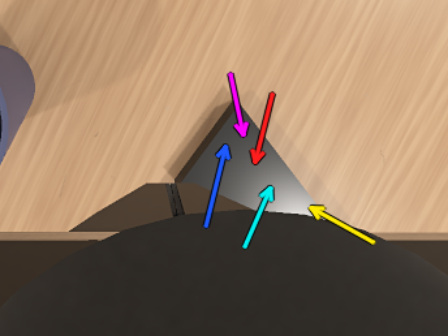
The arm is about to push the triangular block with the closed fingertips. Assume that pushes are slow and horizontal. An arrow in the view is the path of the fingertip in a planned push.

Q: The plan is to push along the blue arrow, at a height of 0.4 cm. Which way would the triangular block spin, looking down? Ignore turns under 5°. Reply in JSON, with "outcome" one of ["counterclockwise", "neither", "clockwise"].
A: {"outcome": "clockwise"}
